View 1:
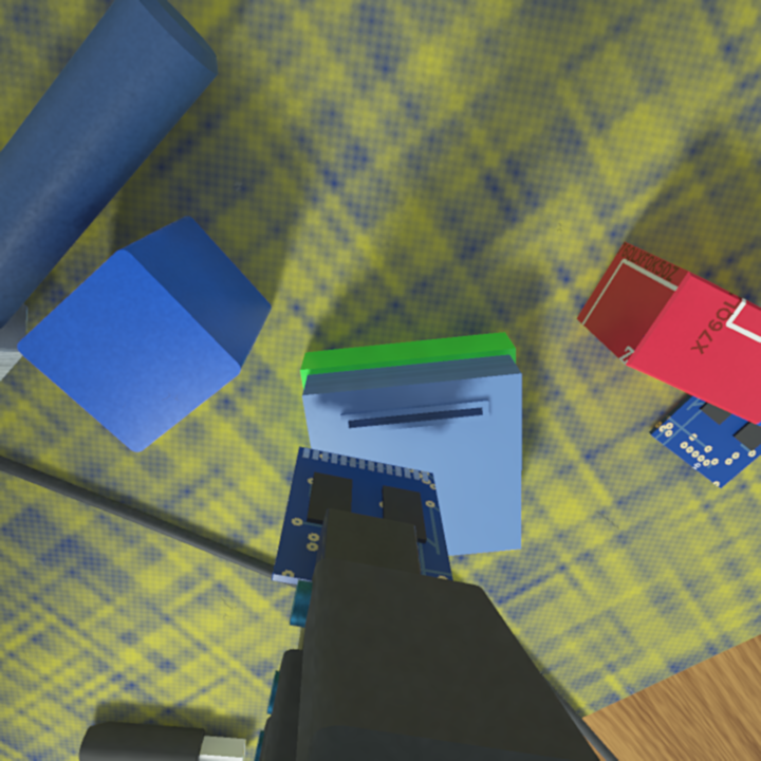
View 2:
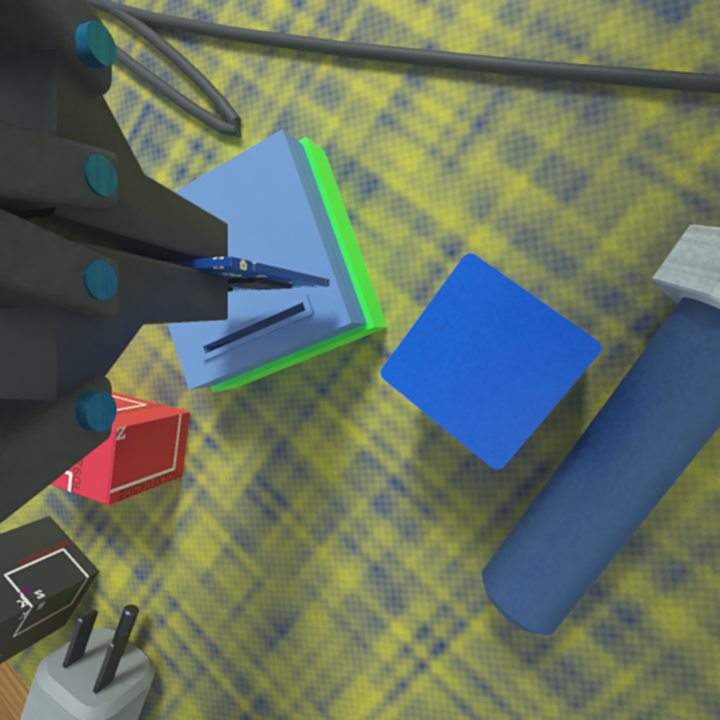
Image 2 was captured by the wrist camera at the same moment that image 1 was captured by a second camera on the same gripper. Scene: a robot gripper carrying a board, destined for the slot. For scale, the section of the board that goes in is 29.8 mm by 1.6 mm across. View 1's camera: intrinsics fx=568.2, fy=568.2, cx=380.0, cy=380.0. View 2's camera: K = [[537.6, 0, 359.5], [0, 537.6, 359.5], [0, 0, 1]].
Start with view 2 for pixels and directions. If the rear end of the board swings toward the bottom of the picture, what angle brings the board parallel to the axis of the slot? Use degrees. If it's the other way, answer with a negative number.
0

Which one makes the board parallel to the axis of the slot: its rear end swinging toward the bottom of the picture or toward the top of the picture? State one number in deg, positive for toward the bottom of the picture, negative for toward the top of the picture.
0

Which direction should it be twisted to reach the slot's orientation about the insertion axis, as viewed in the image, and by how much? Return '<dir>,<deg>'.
counterclockwise,20

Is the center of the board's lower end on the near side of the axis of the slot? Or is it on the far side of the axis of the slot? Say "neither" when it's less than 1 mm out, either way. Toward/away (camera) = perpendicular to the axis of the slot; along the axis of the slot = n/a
Near side

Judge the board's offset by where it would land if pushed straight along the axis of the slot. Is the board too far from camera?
No

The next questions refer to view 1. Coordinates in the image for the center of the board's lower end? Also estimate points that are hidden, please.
(366, 462)

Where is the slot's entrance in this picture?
(415, 417)

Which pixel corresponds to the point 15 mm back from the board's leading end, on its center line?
(366, 504)

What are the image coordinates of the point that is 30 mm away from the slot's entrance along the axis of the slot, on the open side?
(428, 498)

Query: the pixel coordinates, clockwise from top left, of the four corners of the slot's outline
(347, 420), (482, 407), (482, 415), (348, 428)

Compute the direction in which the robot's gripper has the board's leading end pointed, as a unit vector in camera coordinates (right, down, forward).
[-0.02, -0.42, 0.91]

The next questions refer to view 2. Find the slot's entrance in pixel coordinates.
(252, 329)

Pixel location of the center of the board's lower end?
(269, 286)

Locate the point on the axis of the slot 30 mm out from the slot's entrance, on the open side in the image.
(169, 328)

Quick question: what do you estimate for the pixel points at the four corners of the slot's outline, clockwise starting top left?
(202, 346), (302, 301), (305, 310), (205, 354)

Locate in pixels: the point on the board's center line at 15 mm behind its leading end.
(231, 280)

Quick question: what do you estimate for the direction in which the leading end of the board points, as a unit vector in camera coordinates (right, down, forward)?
[0.34, -0.05, 0.94]

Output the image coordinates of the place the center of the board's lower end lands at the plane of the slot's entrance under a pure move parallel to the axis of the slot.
(283, 288)

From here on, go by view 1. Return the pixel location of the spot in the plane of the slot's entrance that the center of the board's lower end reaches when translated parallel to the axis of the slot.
(366, 445)

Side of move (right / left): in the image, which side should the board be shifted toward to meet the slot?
Right
